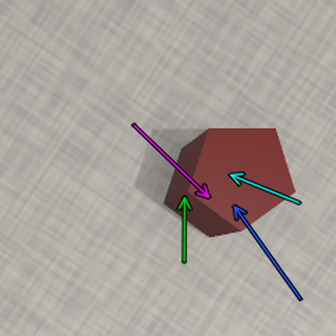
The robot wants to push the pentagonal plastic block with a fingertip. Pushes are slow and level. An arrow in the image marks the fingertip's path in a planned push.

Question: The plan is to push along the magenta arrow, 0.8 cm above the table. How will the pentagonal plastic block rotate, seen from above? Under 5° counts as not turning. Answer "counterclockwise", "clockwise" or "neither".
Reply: counterclockwise
